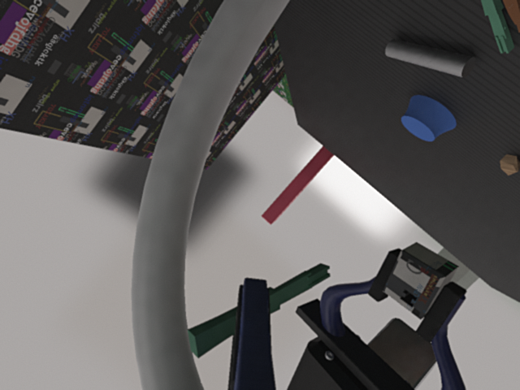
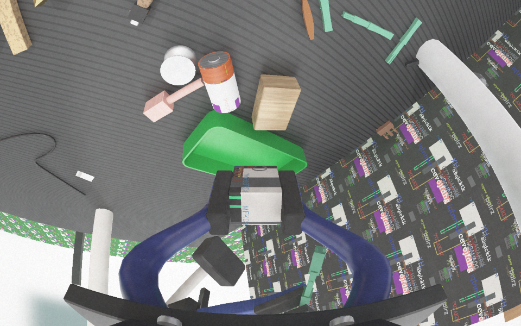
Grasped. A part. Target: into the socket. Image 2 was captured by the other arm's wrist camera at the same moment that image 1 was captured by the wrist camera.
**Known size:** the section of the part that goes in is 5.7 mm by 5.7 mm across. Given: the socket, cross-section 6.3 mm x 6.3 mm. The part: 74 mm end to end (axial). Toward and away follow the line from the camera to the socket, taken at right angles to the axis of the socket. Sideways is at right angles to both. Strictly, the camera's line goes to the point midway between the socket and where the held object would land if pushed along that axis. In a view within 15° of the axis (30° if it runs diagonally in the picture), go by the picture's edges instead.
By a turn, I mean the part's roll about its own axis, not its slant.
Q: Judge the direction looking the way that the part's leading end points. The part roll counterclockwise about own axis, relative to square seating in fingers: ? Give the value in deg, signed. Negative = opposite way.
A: 22
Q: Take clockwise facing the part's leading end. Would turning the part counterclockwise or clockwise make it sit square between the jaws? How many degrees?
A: 22 degrees counterclockwise
